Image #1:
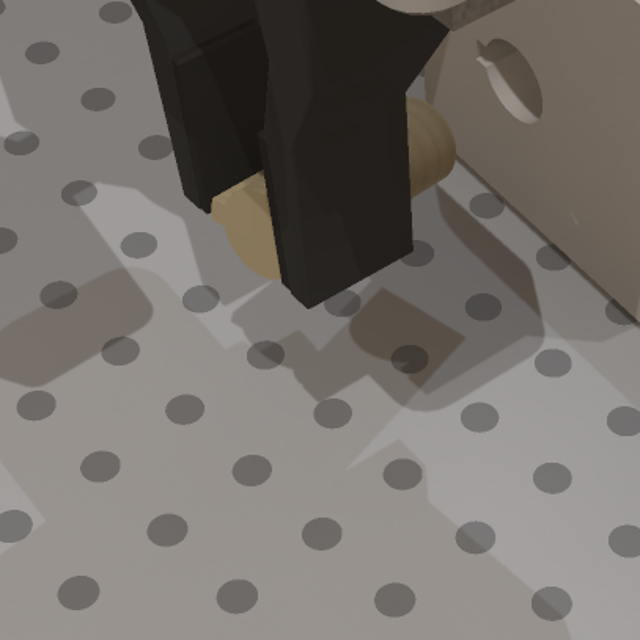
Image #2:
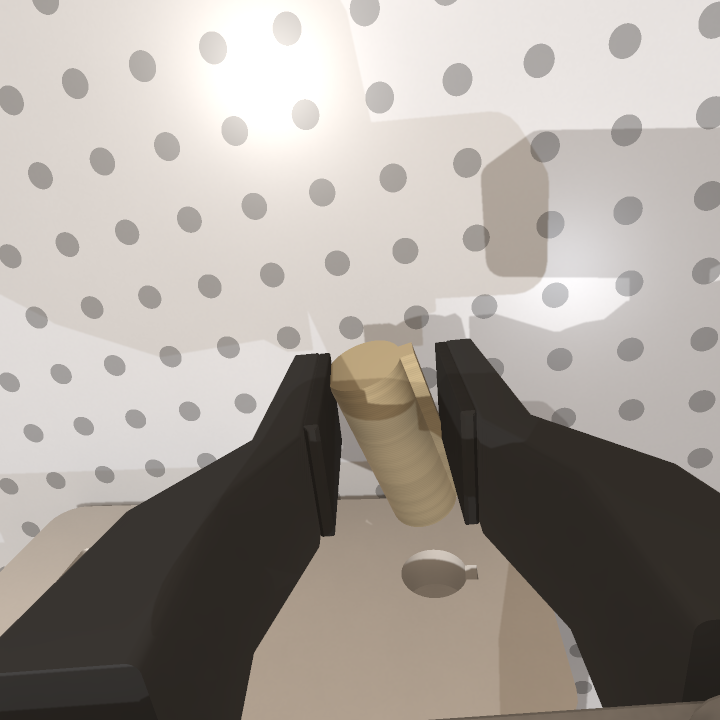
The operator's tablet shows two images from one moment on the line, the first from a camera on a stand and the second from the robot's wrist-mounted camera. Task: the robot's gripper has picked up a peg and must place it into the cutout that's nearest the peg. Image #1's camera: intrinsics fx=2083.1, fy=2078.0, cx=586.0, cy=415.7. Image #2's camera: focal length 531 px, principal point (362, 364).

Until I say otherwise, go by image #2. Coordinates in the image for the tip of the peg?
(424, 499)

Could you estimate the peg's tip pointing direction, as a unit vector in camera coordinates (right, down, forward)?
[0.35, 0.77, 0.53]

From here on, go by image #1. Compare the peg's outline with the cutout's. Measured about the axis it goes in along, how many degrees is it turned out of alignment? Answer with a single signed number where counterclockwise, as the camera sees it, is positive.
+6 degrees

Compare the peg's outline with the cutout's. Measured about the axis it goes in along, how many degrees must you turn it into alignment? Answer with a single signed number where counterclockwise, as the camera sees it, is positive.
-6 degrees

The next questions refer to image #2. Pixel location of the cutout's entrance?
(434, 572)

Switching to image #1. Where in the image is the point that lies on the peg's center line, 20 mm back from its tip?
(332, 191)

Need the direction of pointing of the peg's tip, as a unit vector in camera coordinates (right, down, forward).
[0.56, -0.46, 0.69]

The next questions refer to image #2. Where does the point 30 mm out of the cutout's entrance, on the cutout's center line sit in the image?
(425, 450)

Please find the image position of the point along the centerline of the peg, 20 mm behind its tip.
(392, 429)

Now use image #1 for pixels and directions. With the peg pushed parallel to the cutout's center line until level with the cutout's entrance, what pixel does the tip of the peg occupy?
(517, 88)

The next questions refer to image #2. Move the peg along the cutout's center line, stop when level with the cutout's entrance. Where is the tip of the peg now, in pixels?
(429, 570)

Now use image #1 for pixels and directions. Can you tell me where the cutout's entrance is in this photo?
(513, 81)

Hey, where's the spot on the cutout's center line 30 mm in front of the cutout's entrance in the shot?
(352, 166)

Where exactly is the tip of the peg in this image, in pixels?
(420, 139)

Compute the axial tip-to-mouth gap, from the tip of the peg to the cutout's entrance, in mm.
18.4

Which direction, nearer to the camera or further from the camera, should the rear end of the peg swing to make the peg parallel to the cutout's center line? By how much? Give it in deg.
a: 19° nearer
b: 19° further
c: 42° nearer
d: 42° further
b

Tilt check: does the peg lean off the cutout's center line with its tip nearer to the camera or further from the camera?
further

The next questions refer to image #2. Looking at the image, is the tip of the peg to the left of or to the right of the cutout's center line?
left

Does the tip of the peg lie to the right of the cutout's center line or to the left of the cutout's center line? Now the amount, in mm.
1.0 mm left
